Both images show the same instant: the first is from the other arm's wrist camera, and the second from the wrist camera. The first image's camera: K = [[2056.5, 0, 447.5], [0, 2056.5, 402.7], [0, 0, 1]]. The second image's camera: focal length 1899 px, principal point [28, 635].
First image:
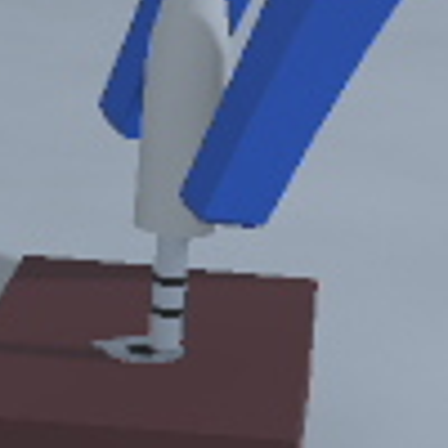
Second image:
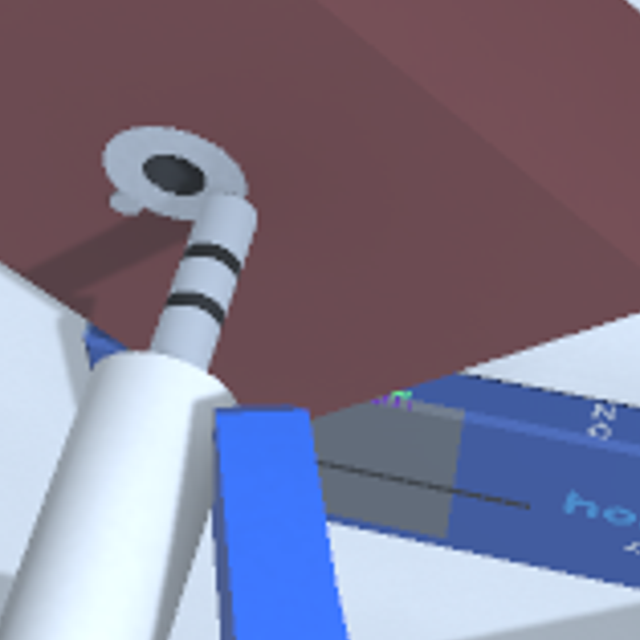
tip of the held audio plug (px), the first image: [163, 349]
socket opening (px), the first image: [144, 349]
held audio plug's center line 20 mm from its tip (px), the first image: [179, 173]
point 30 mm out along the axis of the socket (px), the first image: [156, 86]
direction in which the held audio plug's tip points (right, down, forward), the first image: [-0.13, 0.95, 0.30]
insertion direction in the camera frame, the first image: [-0.09, 0.94, 0.34]
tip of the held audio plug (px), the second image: [231, 206]
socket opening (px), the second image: [174, 174]
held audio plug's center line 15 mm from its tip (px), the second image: [159, 413]
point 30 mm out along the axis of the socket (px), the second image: [25, 617]
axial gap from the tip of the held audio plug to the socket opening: 1.3 mm
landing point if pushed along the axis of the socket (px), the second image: [237, 188]
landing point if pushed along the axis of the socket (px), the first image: [163, 360]
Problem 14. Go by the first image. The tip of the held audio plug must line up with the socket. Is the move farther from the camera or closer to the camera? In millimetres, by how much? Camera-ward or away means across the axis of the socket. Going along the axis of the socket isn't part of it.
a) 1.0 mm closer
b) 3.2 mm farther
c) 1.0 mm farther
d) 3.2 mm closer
b
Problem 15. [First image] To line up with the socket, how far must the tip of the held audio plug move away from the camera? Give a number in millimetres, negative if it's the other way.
3.2
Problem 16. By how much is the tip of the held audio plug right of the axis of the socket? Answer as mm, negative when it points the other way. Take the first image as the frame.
2.2
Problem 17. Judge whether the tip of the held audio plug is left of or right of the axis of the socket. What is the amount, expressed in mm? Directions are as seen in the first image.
2.2 mm right
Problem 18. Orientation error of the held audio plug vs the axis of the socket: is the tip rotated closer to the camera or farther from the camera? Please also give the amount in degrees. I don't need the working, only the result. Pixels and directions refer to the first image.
2 degrees closer
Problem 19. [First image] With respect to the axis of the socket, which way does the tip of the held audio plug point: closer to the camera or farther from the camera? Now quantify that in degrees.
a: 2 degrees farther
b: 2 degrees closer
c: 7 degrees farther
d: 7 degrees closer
b
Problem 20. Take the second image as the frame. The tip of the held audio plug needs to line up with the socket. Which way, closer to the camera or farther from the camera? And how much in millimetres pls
0.6 mm farther
